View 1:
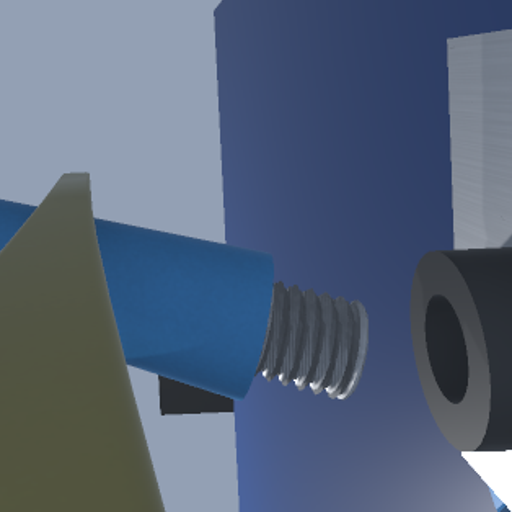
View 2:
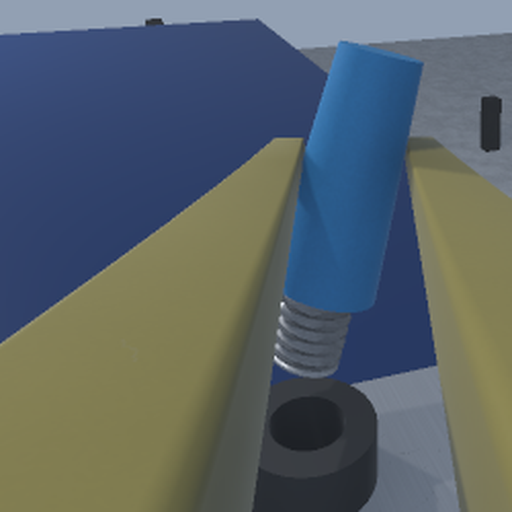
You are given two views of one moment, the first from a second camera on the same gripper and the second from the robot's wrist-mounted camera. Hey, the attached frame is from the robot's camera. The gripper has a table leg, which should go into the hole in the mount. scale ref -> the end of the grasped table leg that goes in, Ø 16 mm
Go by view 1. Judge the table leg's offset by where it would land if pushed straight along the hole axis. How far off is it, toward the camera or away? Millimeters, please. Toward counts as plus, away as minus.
-1.7 mm
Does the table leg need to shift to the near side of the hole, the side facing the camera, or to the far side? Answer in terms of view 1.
near
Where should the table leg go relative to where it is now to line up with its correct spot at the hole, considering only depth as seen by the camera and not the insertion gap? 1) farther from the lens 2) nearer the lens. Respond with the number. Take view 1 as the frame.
2
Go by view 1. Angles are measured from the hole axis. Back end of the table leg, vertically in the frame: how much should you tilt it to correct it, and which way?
17°, down
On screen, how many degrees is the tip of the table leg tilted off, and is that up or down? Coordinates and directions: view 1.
17°, down
